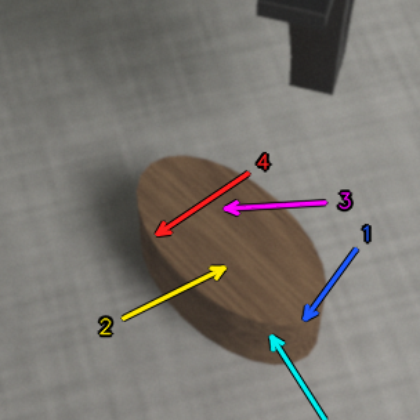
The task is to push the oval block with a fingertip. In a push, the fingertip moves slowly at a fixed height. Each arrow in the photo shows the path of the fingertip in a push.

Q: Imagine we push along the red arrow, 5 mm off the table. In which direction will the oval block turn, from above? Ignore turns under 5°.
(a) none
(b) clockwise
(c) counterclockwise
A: c
